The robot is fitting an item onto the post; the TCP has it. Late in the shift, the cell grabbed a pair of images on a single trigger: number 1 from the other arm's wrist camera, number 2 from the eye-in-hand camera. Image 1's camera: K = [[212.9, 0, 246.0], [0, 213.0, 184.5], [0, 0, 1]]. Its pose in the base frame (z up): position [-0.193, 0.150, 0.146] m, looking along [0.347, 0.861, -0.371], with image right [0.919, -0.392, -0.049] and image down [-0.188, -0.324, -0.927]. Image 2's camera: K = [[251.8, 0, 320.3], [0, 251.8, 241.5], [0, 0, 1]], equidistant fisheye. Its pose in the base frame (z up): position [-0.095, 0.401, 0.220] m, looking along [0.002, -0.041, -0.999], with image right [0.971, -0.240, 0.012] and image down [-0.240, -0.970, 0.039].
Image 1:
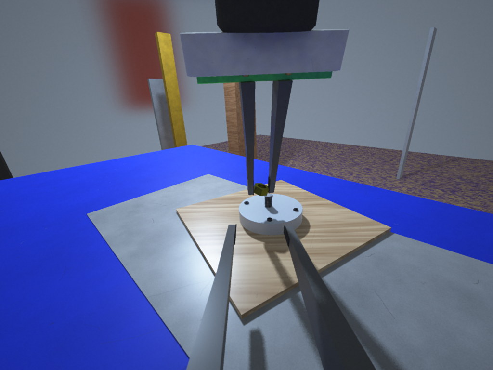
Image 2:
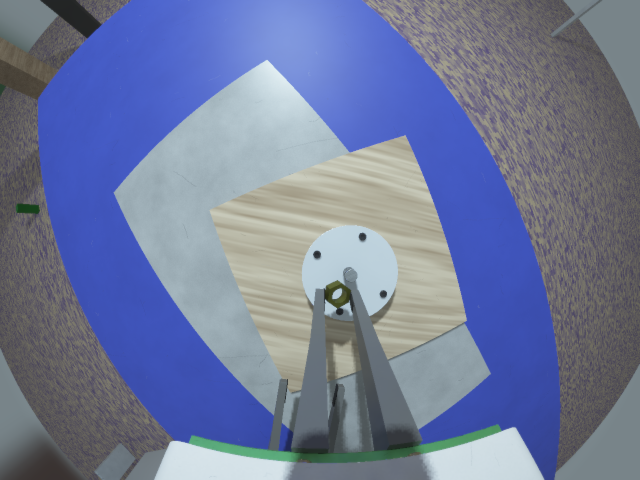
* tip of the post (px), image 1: (268, 194)
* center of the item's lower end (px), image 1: (259, 192)
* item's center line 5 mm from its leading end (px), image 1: (261, 188)
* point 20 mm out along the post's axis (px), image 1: (268, 179)
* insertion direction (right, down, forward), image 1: [0.05, 0.93, 0.37]
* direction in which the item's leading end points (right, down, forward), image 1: [-0.26, 0.88, 0.40]
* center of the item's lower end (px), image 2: (335, 292)
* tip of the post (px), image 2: (351, 276)
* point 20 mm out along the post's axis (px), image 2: (355, 281)
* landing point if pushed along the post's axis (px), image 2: (334, 289)
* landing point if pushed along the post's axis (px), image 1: (260, 199)
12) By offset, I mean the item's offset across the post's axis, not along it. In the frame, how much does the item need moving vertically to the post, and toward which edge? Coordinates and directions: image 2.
10.0 mm, toward the top edge
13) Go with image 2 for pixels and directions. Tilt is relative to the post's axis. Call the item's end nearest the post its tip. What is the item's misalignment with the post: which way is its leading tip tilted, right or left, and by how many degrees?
Left, 17.4 degrees
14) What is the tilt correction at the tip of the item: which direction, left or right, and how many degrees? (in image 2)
Right, 17.4°
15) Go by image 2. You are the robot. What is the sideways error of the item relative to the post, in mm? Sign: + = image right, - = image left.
-12.7 mm
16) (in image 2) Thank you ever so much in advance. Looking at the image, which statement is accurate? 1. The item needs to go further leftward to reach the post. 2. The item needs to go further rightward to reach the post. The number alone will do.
2
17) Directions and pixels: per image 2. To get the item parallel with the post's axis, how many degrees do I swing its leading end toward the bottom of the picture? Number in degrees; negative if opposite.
+5.6
